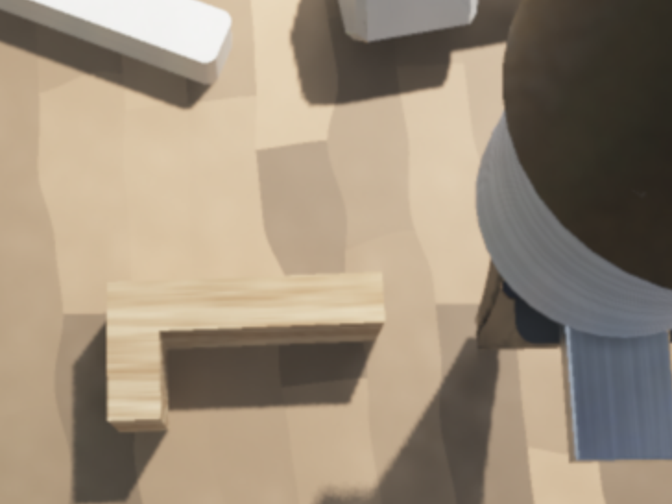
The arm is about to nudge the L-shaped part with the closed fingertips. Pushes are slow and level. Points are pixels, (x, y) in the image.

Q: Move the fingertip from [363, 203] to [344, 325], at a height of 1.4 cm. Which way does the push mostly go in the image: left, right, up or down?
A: down

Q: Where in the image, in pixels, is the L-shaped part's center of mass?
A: [220, 329]

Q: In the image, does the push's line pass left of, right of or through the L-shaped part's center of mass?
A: Right of it

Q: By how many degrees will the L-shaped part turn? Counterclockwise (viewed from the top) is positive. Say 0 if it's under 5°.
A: -20
